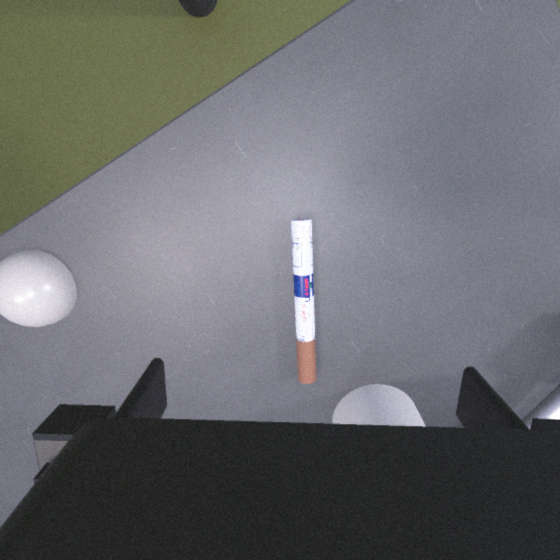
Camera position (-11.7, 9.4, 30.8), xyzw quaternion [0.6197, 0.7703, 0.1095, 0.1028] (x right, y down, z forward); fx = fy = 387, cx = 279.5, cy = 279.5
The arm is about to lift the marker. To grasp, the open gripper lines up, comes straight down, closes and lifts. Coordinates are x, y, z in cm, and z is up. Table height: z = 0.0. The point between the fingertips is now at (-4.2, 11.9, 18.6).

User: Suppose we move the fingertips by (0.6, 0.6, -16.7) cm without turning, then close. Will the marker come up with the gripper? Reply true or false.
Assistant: false

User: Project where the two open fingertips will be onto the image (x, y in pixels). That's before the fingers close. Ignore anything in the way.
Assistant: (237, 273) and (373, 276)

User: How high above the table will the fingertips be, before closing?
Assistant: 1.9 cm
